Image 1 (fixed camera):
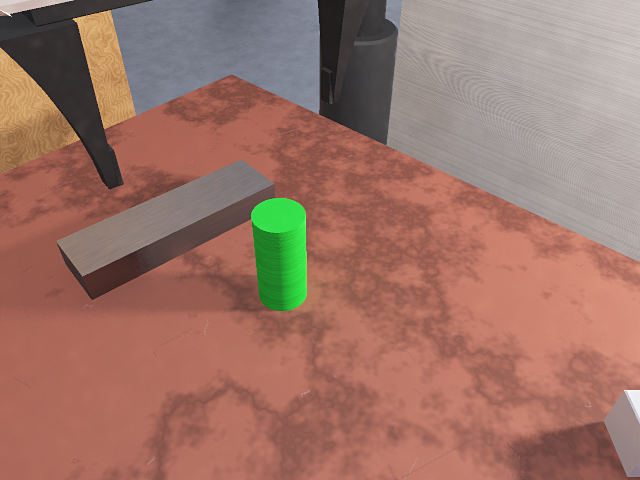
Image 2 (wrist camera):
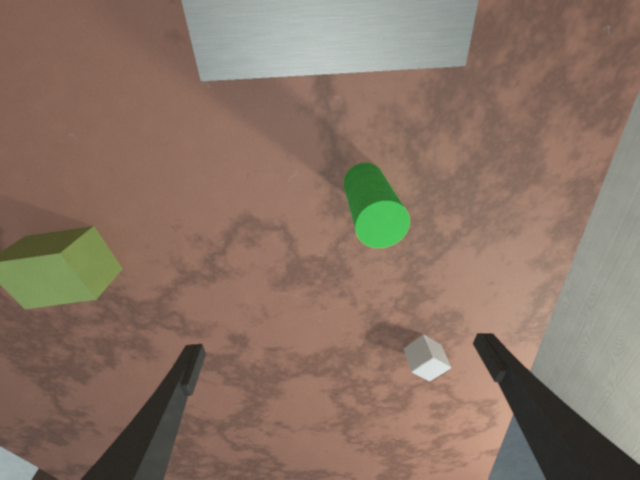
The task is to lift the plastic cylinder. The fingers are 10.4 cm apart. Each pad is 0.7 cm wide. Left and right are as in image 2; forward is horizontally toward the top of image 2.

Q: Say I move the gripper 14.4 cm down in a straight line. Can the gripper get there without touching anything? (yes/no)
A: no
